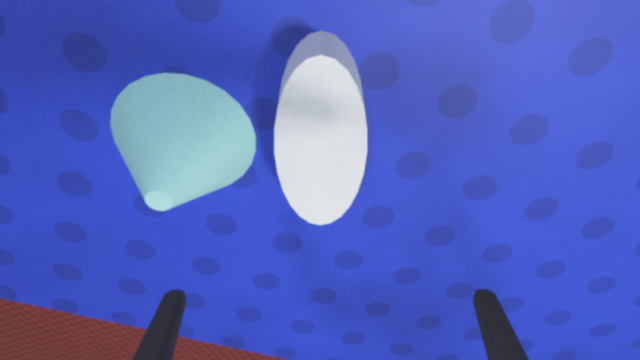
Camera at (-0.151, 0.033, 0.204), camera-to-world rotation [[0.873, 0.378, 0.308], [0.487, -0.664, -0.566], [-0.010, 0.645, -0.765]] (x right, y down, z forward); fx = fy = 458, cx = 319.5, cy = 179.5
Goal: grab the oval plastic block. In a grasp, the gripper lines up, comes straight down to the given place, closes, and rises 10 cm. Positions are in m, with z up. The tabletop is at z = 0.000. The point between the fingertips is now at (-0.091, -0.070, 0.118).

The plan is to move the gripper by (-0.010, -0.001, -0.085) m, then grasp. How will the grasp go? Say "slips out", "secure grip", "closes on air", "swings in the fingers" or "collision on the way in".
closes on air
